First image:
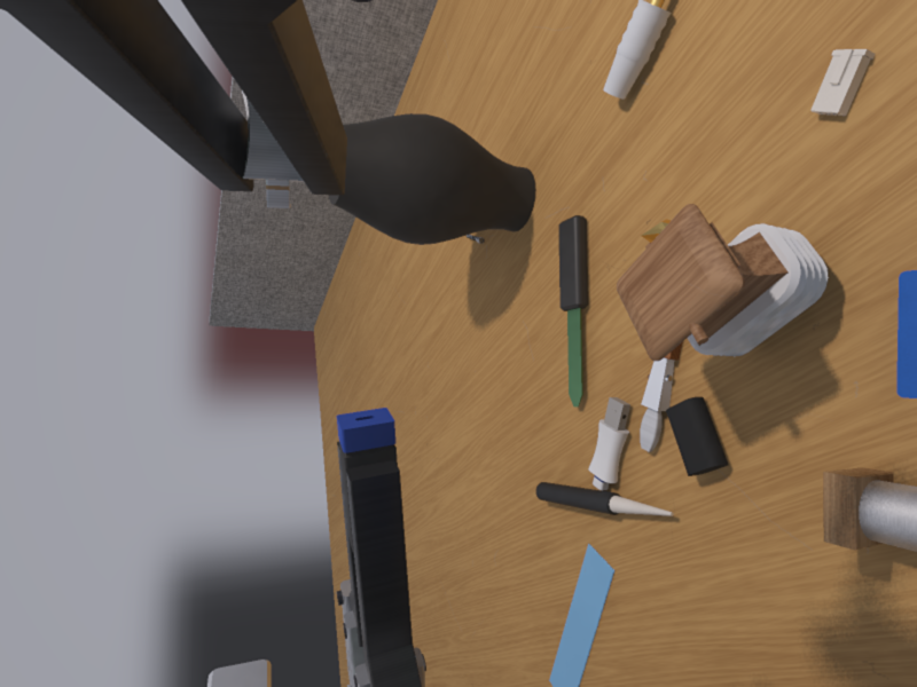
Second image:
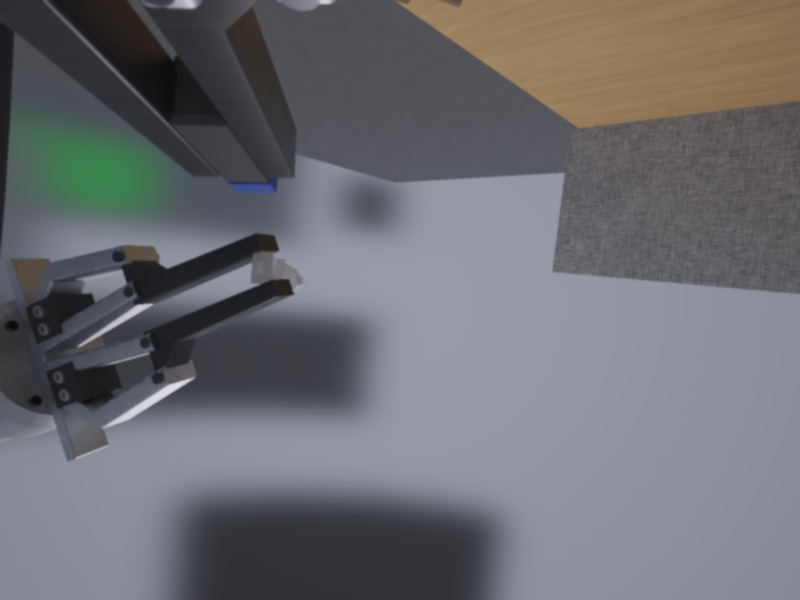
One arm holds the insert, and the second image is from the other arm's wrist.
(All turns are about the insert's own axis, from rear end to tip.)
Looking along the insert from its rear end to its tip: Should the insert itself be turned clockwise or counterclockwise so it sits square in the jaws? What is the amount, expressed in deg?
Clockwise, 23 degrees

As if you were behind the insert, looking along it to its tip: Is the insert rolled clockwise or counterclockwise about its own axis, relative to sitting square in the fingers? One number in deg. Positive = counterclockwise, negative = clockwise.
+23
